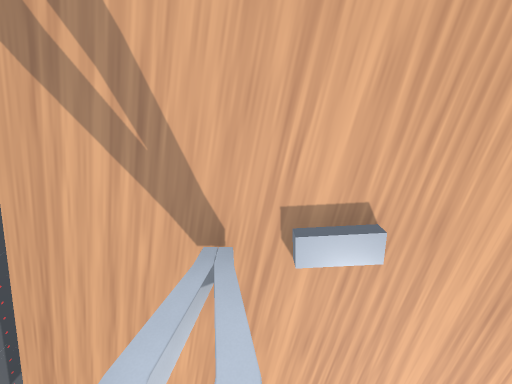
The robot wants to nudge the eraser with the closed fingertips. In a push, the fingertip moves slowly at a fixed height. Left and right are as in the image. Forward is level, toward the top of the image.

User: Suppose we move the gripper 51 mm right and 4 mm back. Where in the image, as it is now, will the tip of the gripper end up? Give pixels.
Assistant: [304, 261]

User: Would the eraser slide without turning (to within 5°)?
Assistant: No

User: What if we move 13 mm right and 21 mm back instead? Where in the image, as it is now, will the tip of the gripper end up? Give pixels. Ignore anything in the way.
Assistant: [241, 284]

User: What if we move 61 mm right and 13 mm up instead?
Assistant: [326, 269]
